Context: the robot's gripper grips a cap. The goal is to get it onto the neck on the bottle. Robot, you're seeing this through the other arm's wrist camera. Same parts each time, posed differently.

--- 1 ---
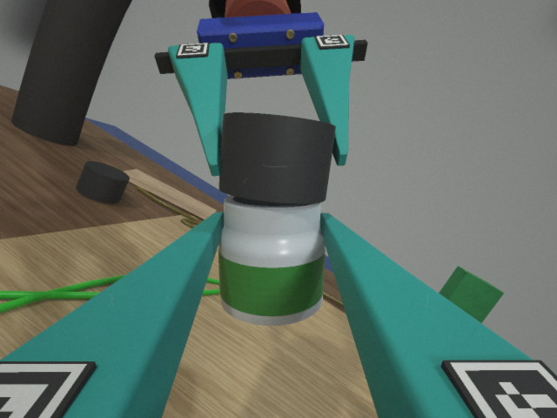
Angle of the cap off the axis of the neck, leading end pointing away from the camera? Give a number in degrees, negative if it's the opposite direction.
-0.4
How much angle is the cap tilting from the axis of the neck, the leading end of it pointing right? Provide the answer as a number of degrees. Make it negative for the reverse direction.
-5.3
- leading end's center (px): [272, 193]
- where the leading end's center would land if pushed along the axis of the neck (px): [272, 198]

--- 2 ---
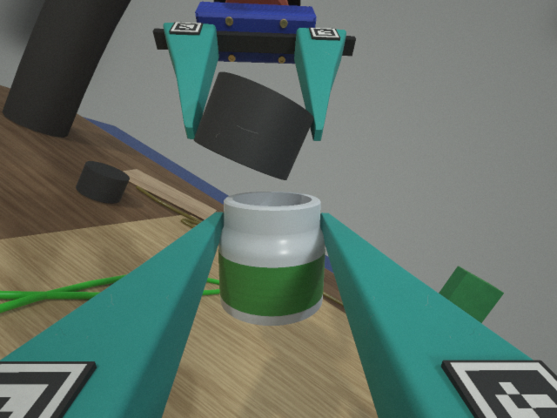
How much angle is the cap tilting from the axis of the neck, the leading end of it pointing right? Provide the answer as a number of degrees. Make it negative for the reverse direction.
-23.0
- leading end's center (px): [241, 160]
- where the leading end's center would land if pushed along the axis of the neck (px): [242, 193]

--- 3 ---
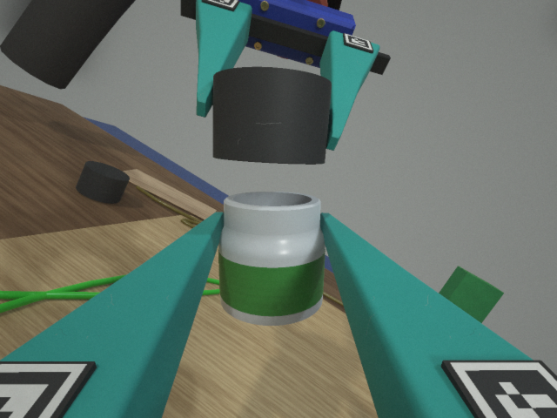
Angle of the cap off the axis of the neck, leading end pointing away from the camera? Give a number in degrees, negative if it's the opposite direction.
+0.1
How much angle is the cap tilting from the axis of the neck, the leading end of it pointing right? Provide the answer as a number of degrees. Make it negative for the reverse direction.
-2.4
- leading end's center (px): [269, 160]
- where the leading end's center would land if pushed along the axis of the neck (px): [268, 199]

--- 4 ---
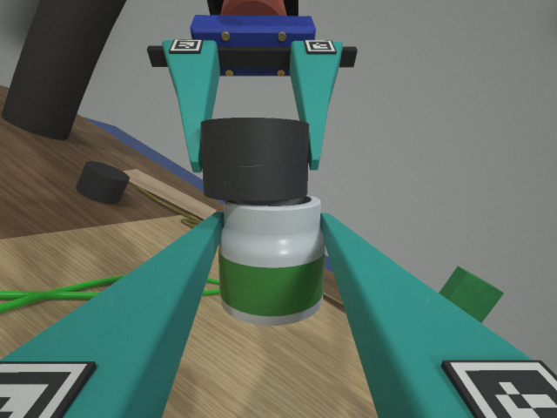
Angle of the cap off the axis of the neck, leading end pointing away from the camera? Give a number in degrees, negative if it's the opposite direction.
-1.6
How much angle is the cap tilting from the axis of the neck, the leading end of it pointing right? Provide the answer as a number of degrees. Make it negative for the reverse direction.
+0.4
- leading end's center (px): [256, 193]
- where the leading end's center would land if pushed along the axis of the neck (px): [256, 196]

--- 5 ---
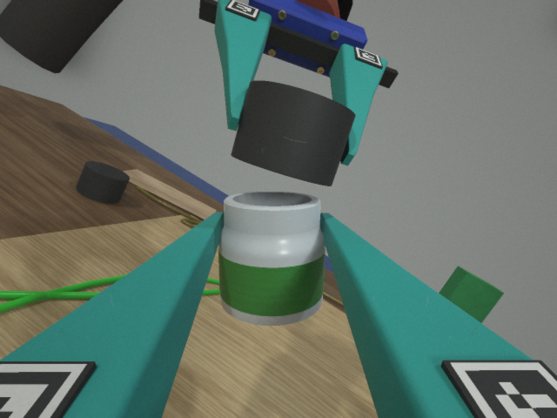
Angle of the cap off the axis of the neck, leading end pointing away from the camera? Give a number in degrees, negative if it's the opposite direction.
-0.4
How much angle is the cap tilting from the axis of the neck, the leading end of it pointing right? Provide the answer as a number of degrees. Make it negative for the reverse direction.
-16.1
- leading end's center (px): [281, 170]
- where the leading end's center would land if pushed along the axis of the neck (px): [281, 196]

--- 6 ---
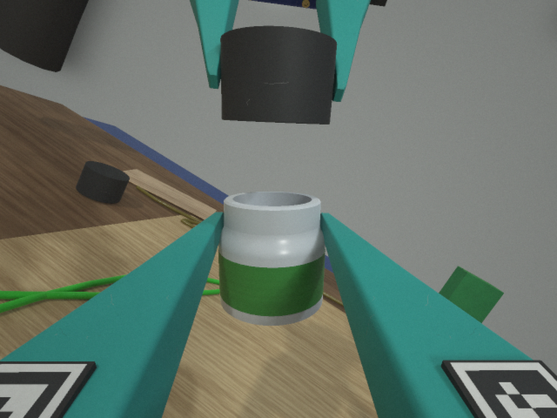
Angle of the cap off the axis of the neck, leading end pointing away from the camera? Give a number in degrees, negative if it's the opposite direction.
+5.2
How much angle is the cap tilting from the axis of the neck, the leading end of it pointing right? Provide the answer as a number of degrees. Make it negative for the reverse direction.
-1.6
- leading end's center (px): [275, 122]
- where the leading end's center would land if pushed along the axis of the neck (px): [275, 196]
